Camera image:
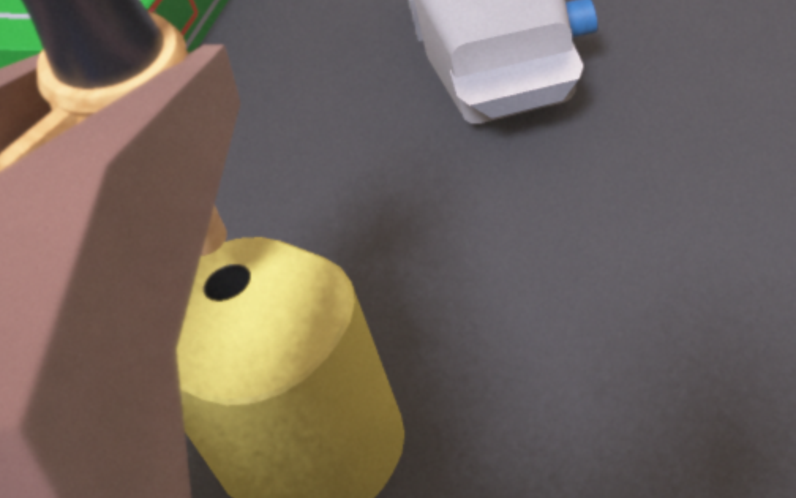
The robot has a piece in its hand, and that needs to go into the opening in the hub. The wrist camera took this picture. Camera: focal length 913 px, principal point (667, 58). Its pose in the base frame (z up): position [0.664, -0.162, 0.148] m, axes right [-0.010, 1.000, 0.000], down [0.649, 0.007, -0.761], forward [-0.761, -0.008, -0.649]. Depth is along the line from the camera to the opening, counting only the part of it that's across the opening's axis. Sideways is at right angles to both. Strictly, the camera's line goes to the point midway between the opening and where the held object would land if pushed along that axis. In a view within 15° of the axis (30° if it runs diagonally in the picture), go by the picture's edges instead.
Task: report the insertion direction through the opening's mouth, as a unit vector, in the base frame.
[0.00, 0.00, -1.00]
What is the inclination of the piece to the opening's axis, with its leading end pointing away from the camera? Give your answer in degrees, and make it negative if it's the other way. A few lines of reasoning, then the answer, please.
Leading end at (205, 239)
30 mm back along its center line: (127, 89)
If it were straight, that would be at (117, 71)
The difference has a component of 19.0 px closer to the camera
At about 5.25 px/mm, that's 19.0 / 5.25 = 3.6 mm
Its top leans asin(3.6 / 30) = 7° that way, so its leading end points farther from the camera
=> +7
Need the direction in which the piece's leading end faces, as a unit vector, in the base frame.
[-0.09, -0.08, -0.99]
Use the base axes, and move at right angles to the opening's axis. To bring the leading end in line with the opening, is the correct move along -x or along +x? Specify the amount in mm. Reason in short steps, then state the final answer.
Move right ≈ 0.0 mm, along [-0.63, 0.77, 0.00]
Move farther from the camera ≈ 2.0 mm, along [-0.77, -0.63, 0.00]
x: 0.0 × -0.63 + 2.0 × -0.77 = -1.5 mm
=> 1.5 mm -x
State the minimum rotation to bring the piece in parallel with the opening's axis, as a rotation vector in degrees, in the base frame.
[4, -5, 0]
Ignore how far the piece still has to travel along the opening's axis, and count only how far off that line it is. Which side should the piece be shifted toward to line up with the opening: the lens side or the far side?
the far side
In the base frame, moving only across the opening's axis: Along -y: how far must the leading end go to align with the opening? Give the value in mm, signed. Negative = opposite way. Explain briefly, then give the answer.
Move right ≈ 0.0 mm, along [-0.63, 0.77, 0.00]
Move farther from the camera ≈ 2.0 mm, along [-0.77, -0.63, 0.00]
y: 0.0 × 0.77 + 2.0 × -0.63 = -1.3 mm
=> +1.3
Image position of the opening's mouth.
(227, 282)
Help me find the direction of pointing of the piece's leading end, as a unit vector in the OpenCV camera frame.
[-0.08, 0.69, 0.72]
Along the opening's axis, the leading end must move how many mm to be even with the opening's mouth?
11.7 mm
